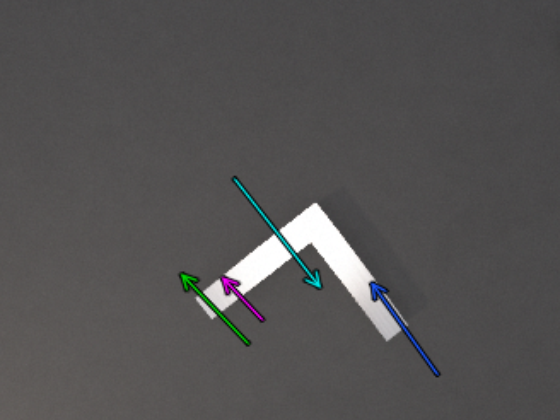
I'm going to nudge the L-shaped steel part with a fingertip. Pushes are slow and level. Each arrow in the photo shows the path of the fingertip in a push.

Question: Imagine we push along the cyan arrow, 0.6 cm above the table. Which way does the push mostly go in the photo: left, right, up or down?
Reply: down

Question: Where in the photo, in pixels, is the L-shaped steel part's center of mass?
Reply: (307, 271)

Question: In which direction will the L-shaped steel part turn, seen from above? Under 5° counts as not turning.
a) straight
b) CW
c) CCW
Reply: a
